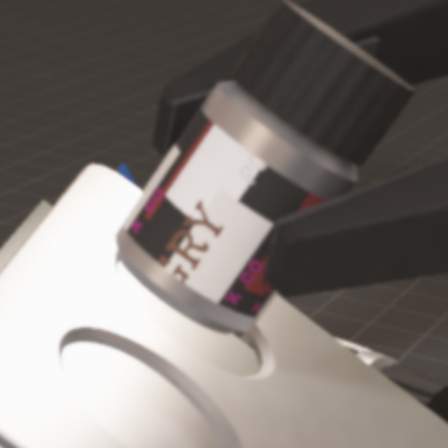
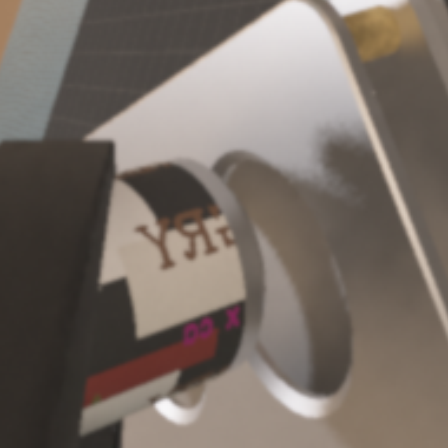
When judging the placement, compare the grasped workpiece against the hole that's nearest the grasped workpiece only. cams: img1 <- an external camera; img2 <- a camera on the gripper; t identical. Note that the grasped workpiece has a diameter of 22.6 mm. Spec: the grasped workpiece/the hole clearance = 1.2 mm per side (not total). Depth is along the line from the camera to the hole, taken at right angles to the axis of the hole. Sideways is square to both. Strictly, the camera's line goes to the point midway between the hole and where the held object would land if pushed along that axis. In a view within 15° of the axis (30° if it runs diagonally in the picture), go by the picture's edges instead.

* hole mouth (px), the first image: [195, 309]
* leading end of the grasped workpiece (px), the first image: [175, 292]
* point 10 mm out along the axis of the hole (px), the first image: [238, 256]
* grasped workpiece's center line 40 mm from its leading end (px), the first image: [345, 49]
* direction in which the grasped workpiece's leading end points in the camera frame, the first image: [-0.57, 0.80, 0.18]
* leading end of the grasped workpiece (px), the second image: [211, 258]
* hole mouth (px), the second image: [270, 280]
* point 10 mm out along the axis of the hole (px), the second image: [188, 316]
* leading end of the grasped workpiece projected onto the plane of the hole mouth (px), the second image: [231, 250]
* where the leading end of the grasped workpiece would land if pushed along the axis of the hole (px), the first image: [164, 306]

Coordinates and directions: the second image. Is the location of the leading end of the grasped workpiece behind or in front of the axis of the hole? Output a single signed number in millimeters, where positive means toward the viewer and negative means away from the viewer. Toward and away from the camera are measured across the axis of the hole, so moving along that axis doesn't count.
-6

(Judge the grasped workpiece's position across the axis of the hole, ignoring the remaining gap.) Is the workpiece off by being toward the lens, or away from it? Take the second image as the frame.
Away from the lens, 6 mm.

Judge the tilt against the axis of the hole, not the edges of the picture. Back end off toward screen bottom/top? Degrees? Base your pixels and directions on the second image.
Toward screen top, 2.8°

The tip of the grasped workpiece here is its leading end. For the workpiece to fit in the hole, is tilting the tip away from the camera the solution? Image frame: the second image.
No

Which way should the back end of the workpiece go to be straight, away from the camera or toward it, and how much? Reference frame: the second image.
Away from the camera, 8.1 degrees.
